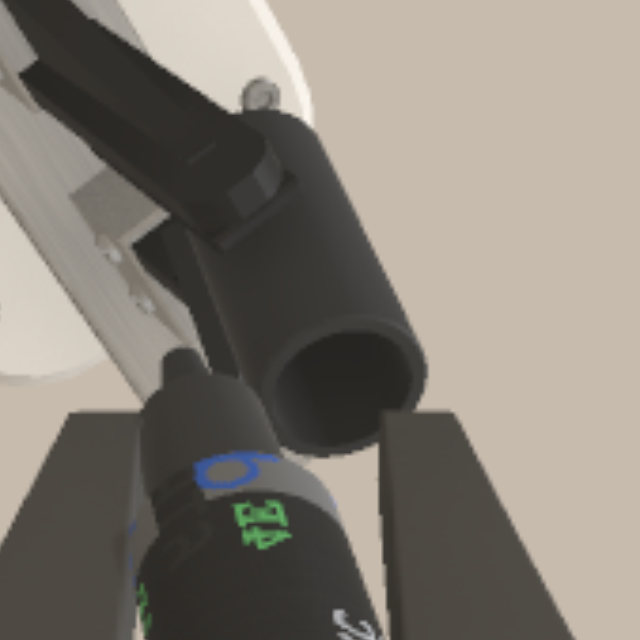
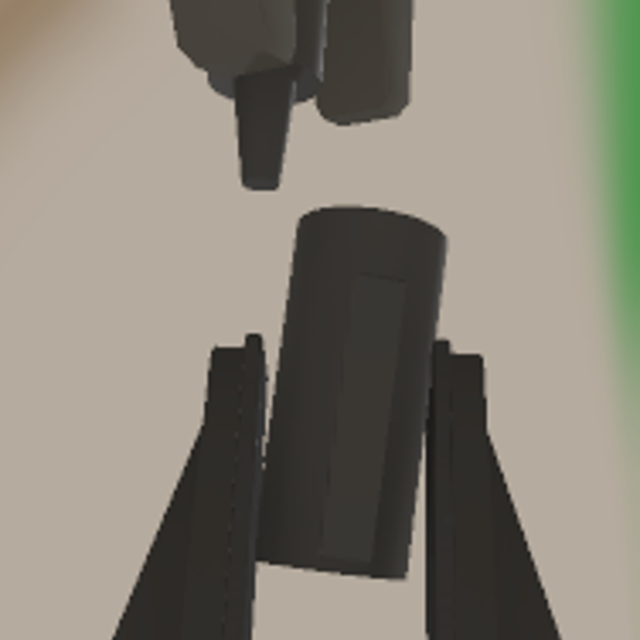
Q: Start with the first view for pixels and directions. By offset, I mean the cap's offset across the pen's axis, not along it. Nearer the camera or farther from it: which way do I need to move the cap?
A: Nearer the camera.
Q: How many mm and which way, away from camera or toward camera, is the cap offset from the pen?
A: 8.7 mm away from the camera.
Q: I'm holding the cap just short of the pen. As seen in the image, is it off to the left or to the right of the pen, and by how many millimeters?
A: To the right, 12.3 mm
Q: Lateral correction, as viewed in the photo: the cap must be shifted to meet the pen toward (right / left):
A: Left
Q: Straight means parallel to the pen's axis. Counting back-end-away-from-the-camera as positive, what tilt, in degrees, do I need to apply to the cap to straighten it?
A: 5.8 degrees
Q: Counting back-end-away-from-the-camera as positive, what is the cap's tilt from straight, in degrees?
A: -5.8 degrees
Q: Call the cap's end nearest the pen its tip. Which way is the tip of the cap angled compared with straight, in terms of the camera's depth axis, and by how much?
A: Away from the camera, 5.8°
